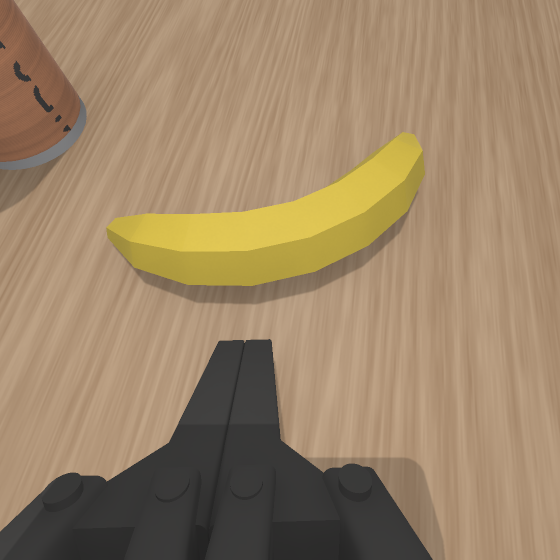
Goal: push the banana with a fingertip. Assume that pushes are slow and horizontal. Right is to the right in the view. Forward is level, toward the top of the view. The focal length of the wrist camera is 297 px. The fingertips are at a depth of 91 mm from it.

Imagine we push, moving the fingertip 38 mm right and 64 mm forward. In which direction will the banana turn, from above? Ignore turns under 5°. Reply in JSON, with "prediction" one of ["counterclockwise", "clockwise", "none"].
{"prediction": "counterclockwise"}

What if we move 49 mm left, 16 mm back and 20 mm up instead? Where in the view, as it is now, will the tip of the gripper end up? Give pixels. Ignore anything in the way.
[15, 437]
